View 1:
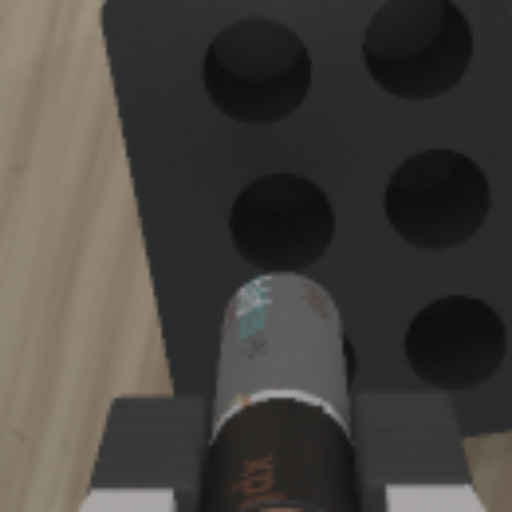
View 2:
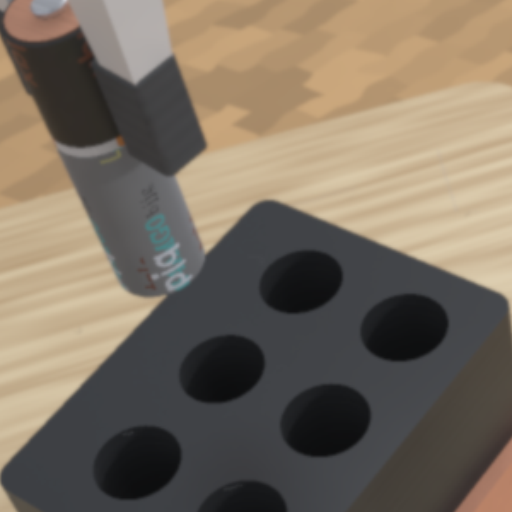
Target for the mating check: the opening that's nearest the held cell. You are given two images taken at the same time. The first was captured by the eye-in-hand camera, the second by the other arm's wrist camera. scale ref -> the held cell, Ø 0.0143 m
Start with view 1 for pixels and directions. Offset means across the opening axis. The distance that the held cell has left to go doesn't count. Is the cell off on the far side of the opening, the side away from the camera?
Yes

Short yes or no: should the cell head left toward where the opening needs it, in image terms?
No

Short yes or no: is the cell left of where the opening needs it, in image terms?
Yes

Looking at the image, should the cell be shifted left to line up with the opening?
No
